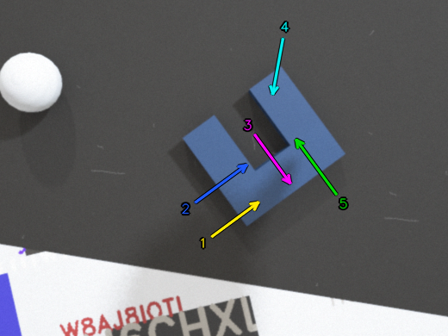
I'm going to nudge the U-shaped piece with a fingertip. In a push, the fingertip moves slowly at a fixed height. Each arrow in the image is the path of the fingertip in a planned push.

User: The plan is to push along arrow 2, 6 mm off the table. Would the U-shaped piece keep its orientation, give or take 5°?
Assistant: Yes.
